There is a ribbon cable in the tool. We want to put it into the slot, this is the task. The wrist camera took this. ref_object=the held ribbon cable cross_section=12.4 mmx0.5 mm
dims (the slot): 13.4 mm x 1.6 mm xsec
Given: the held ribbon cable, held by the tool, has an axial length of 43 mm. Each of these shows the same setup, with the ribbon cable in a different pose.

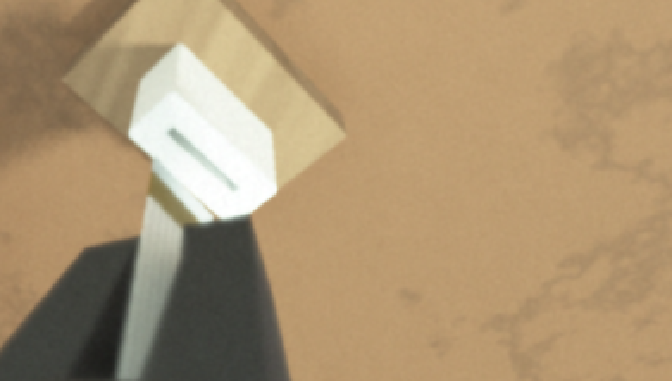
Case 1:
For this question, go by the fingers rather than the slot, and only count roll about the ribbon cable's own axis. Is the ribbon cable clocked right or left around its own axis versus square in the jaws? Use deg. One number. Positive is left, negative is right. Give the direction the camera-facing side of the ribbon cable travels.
+23.0
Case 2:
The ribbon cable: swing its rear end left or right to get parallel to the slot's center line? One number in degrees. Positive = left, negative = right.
0.0
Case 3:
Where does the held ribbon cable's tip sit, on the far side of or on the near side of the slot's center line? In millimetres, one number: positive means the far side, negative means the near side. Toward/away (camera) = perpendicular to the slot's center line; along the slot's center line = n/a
+3
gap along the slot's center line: 3 mm

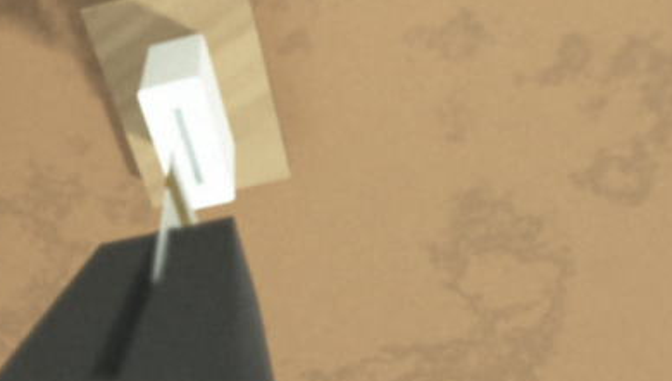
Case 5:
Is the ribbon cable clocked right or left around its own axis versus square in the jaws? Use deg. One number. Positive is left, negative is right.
0.0
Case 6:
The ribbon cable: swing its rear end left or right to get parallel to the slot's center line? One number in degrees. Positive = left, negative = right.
0.0
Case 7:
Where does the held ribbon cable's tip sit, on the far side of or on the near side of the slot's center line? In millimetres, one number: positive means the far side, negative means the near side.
0
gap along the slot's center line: 11 mm

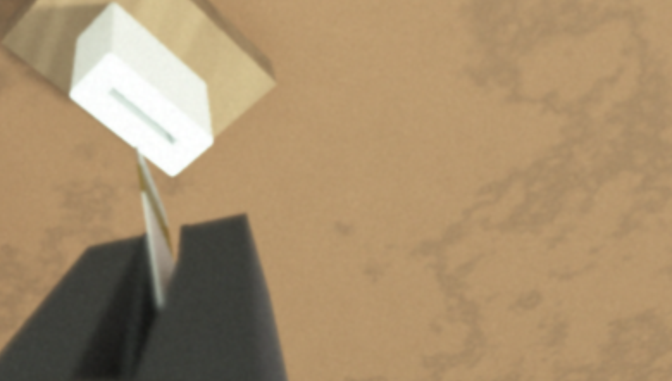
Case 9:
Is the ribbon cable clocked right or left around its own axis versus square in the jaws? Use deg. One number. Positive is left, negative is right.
-0.5
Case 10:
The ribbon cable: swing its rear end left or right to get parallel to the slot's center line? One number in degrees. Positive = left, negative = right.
+5.2
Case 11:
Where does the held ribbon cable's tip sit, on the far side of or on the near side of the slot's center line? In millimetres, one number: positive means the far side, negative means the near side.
+1
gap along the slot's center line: 14 mm

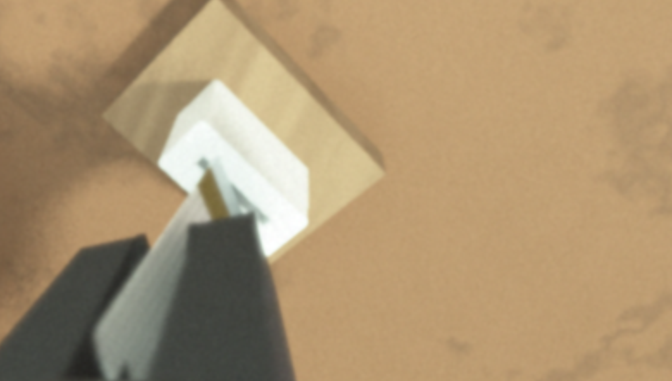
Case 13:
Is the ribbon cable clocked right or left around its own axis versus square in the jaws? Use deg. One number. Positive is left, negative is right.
+7.1
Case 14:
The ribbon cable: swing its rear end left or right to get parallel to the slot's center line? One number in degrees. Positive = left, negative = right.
-9.4
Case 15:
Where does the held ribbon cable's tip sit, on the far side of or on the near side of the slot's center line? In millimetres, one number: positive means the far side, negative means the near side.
0
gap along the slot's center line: 1 mm
